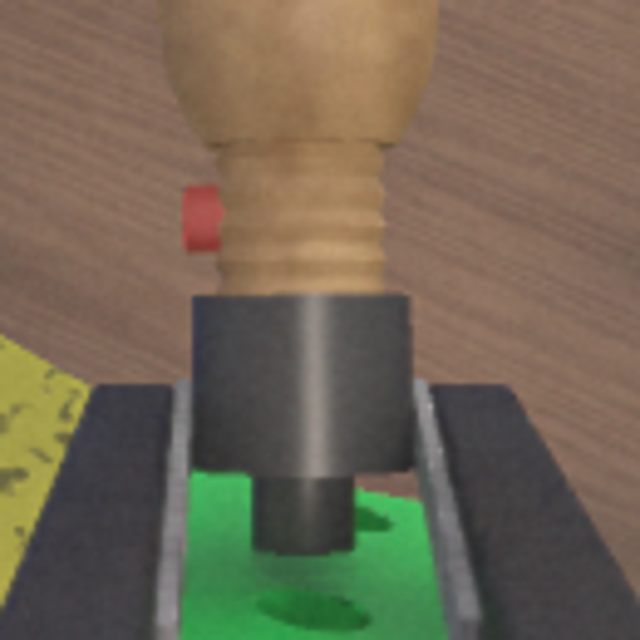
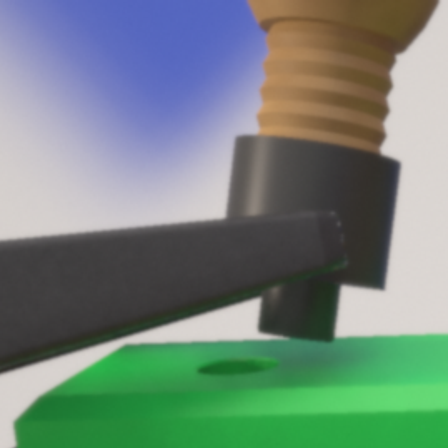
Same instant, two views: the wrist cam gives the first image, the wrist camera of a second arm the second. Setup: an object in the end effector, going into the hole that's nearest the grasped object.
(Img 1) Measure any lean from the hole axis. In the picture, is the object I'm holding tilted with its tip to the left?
No
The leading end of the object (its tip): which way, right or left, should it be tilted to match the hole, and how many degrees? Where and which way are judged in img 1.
Left, 9°
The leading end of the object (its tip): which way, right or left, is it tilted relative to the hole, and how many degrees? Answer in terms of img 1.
Right, 9°
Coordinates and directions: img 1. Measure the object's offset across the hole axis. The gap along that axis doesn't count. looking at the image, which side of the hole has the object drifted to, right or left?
left
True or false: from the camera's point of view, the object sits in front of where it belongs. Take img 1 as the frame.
False
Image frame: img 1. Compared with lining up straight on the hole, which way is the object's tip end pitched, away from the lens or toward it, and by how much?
Toward the lens, 10°
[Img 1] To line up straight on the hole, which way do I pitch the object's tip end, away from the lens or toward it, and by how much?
Away from the lens, 10°
